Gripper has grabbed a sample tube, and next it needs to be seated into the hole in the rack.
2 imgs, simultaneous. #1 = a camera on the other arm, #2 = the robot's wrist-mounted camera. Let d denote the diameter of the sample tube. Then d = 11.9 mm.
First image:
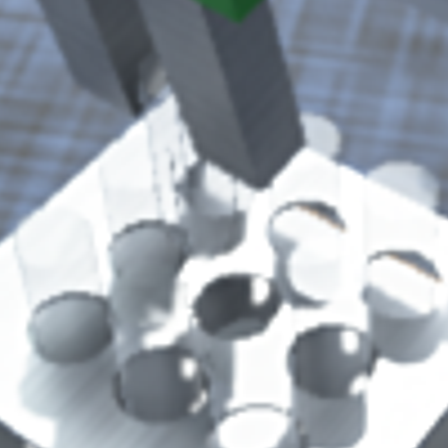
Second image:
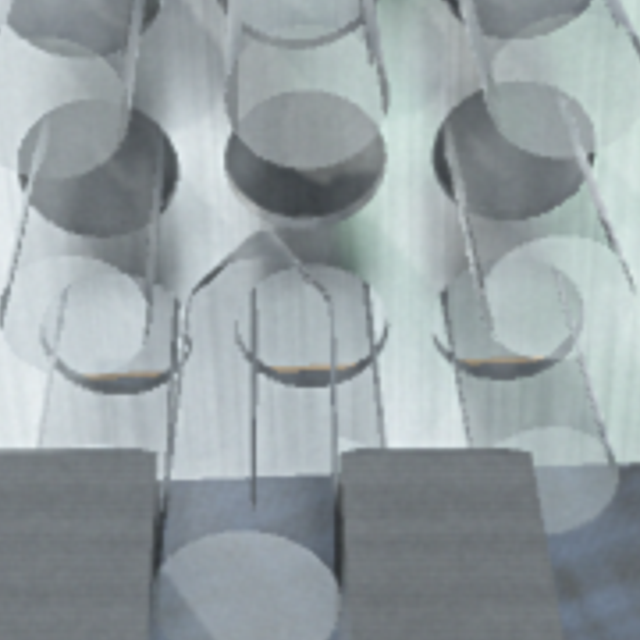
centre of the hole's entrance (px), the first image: (237, 304)
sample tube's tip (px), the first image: (205, 261)
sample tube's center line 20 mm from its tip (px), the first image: (193, 170)
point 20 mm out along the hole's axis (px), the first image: (229, 221)
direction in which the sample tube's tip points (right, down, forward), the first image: [0.05, 0.76, 0.65]
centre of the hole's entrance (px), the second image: (305, 161)
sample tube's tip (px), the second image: (262, 244)
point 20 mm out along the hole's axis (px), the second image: (313, 294)
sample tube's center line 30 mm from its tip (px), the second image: (251, 493)
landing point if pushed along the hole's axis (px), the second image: (262, 182)
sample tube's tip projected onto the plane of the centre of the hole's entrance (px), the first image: (209, 301)
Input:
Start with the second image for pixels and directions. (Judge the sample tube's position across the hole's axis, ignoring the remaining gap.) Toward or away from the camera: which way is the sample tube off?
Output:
Away from the camera
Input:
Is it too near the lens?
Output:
No
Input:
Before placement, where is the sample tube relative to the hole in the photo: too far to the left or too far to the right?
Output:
It's too far to the left.
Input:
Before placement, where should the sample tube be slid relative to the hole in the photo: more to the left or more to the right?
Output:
It should be slid more to the right.
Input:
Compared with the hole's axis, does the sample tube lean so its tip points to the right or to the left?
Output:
right
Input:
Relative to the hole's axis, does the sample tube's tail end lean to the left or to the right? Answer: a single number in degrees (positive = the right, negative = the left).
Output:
-2
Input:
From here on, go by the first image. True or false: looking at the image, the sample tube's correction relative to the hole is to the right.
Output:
True
